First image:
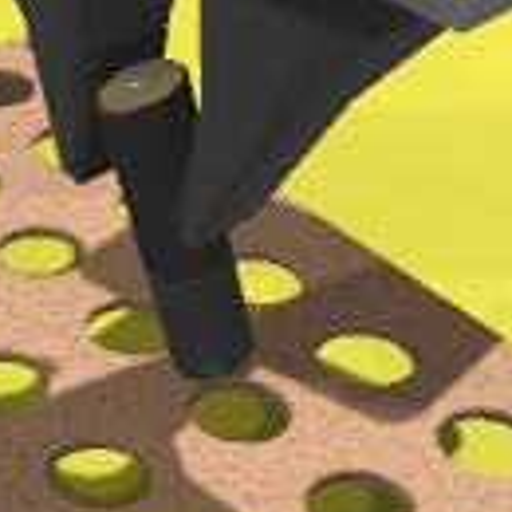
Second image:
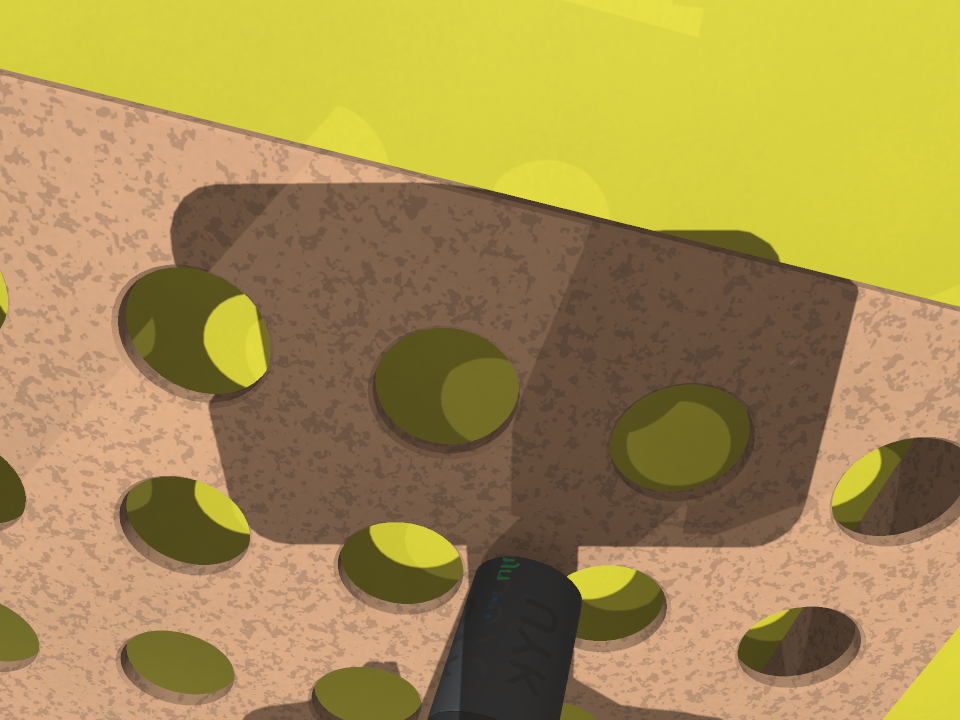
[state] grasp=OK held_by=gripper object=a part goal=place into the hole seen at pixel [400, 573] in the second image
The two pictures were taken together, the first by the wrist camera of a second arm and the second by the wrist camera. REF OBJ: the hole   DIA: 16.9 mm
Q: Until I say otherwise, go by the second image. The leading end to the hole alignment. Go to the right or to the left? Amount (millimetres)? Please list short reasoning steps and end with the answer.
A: Leading end at (528, 587), hole at (400, 573)
Gap along the axis ≈ 2.3 mm
Pushed straight in, it lands at (527, 575)
Its miss has a component of 127.6 px to the right
Scale that way ≈ 7.5 px/mm
Offset = 127.6 / 7.5 = 17.0 mm
Final answer: 17.0 mm left
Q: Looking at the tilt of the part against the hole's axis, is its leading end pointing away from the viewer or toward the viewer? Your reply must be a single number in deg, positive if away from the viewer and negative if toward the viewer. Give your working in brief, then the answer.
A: If it were straight, the part would be seen about 47° from end-on
It's seen about 60° from end-on
Its rear end leans 60 - 47 = 13° away from the viewer, so its leading end points toward the viewer
Final answer: -13
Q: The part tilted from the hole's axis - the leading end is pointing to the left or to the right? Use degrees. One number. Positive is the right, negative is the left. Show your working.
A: Leading end at (528, 587)
10 mm back along its center line: (509, 660)
If it were straight, that would be at (531, 652)
The difference has a component of 19.8 px to the left
At about 8.4 px/mm, that's 19.8 / 8.4 = 2.4 mm
Its rear end leans asin(2.4 / 10) = 14° that way, so its leading end points to the right
Final answer: +14
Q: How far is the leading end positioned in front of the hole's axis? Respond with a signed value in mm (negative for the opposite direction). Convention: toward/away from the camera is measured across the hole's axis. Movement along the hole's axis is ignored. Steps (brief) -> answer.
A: The second image: leading end at (528, 587), hole at (400, 573)
The first image: leading end at (213, 353), hole at (133, 325)
Let g be the gap along the axis, d the offset away from the second image's camera, and s the offset to the right in the second image
s ≈ 17.0 mm
In the second image it looks -0.6 mm out along the axis: 0.72 g + 0.69 d - 0.08 s = -0.6
In the first image it looks -3.7 mm out along the axis: 0.83 g - 0.44 d - 0.36 s = -3.7
Solving: g = 2.3 mm, d = -1.2 mm
Final answer: +1.2
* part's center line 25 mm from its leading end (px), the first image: (179, 228)
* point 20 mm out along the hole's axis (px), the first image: (143, 223)
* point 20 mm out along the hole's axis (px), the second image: (376, 709)
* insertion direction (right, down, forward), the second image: [0.03, -0.48, 0.88]
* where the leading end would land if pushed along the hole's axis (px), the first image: (212, 364)
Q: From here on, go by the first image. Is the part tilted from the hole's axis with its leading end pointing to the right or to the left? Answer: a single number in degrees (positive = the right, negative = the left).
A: +19
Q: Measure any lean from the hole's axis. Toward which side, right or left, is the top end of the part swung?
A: left
